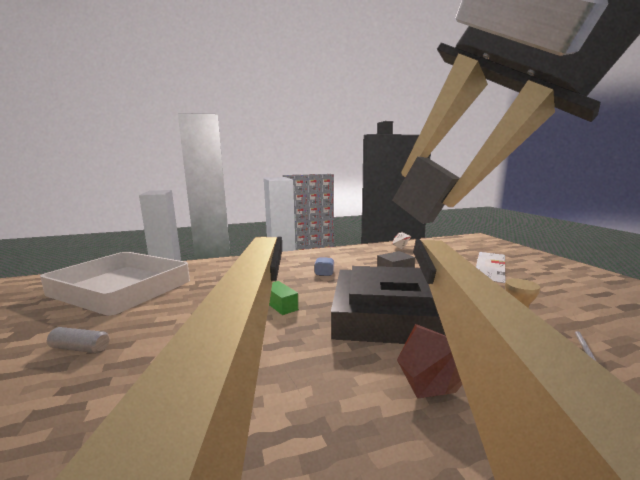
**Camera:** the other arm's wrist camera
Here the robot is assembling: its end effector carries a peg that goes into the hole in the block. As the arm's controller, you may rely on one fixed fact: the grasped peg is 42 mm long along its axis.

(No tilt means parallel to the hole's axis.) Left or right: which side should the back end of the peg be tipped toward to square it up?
Left
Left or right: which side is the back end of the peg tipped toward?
Right
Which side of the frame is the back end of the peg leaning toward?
Right
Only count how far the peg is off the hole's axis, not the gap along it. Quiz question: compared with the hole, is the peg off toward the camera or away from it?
Toward it
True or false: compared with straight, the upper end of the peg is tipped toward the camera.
True
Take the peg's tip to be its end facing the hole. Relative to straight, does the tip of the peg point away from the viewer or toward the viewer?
away
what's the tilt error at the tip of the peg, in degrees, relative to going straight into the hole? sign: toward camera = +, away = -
-11°
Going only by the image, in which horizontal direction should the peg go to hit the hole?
Leftward
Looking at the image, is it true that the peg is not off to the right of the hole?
No
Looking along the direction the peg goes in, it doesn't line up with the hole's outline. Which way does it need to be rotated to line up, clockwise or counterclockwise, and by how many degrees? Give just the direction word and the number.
counterclockwise 39
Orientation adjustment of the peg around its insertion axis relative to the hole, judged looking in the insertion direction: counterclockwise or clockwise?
counterclockwise
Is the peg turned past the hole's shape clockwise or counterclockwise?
clockwise
